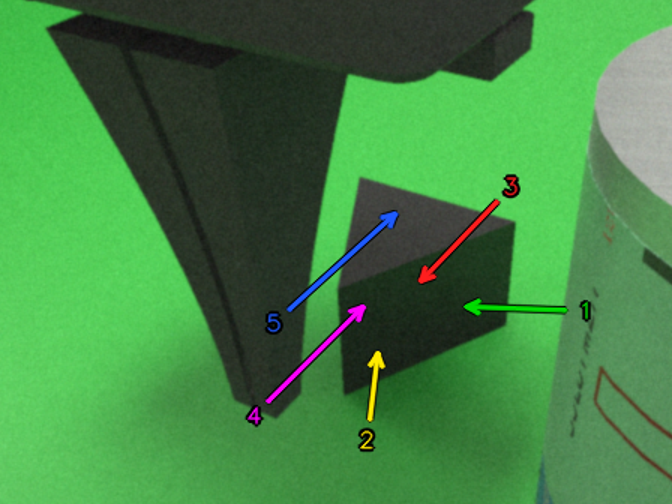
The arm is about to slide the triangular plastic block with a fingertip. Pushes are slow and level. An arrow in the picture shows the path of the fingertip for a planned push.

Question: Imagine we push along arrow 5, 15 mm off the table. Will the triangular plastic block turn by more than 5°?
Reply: Yes
